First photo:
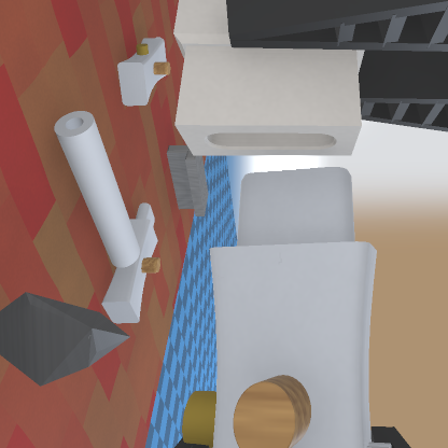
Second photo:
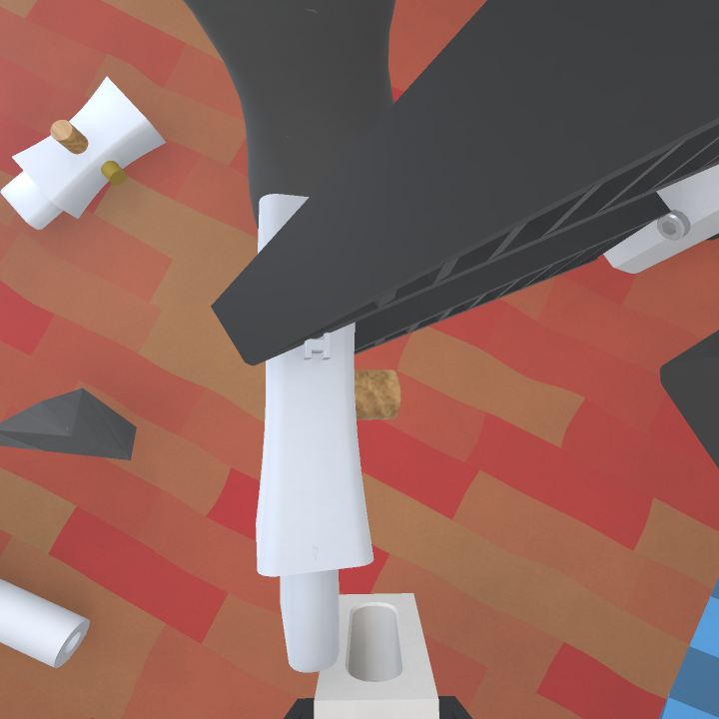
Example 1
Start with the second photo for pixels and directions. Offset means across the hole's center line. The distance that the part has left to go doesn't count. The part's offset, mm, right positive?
-7.9 mm
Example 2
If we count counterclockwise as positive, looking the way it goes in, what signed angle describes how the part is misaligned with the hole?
15°
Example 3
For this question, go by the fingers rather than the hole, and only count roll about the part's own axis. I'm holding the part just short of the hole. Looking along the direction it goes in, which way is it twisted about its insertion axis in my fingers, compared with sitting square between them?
Counterclockwise
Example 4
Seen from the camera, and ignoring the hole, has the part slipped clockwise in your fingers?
No
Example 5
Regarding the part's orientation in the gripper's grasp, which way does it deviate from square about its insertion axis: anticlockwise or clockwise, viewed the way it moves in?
Anticlockwise
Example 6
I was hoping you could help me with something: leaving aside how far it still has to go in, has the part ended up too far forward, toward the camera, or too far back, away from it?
forward
